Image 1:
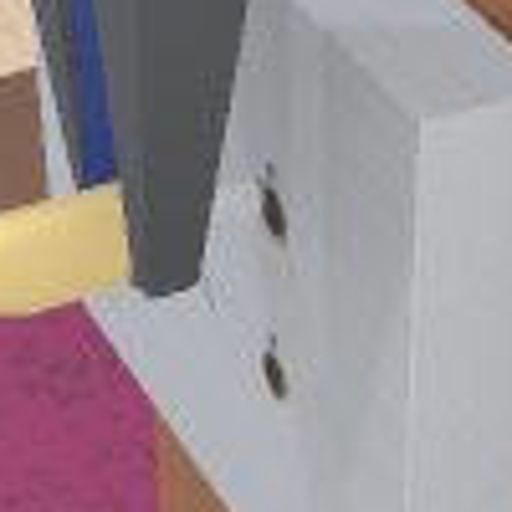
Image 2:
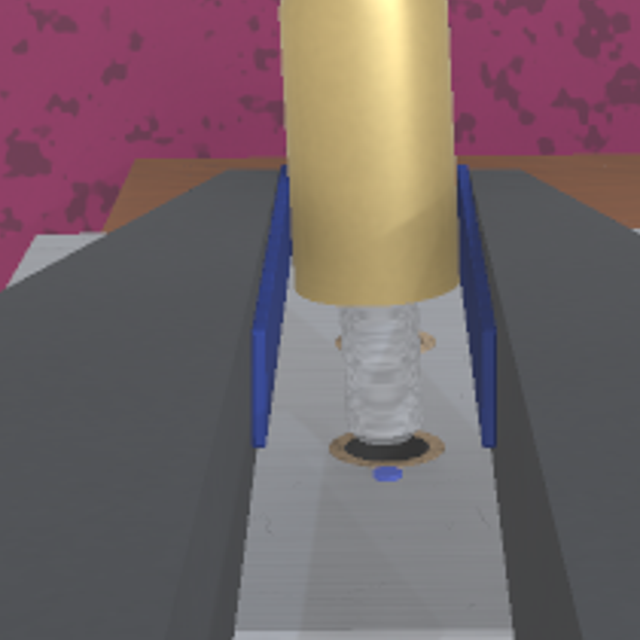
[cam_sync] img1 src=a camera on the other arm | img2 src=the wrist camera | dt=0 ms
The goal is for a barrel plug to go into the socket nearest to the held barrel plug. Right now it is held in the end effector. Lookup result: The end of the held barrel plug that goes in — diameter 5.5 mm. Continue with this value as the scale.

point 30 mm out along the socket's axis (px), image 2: (383, 36)
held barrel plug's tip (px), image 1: (256, 192)
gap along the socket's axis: 0.0021 m
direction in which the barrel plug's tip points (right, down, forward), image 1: [0.84, -0.30, 0.46]
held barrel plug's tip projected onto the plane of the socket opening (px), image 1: (272, 188)
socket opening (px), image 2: (387, 447)

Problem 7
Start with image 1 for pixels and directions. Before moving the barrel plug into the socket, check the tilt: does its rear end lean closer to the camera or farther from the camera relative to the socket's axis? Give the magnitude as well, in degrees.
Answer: closer, 2 degrees

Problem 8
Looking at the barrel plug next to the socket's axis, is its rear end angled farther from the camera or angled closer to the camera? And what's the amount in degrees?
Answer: closer, 2 degrees

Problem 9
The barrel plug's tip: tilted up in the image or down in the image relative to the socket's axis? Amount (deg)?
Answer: up, 2 degrees
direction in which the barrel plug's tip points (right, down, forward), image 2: [0.05, 0.99, 0.11]

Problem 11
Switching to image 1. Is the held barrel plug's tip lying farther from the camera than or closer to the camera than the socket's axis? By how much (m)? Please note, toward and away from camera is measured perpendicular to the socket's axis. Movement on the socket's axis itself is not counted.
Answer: closer, 0.0021 m
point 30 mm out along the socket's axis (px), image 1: (33, 276)
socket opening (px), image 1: (272, 211)
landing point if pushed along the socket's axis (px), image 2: (385, 464)
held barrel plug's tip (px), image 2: (385, 435)
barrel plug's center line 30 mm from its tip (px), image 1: (17, 263)
